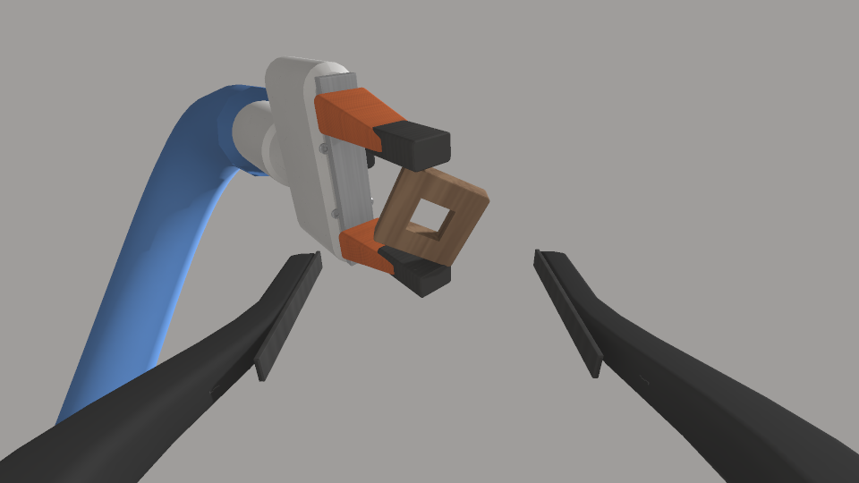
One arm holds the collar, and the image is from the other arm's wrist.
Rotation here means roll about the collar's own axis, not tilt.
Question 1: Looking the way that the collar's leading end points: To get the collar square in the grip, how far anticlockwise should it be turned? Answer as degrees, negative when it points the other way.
-27
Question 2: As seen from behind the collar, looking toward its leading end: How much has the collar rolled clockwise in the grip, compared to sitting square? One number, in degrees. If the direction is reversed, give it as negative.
-27
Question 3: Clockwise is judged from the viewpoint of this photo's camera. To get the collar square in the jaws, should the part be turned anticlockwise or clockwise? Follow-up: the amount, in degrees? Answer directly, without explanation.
27 degrees anticlockwise
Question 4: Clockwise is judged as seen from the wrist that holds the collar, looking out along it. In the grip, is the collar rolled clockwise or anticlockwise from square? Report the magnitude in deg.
27 degrees anticlockwise
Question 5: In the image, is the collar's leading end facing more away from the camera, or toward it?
toward
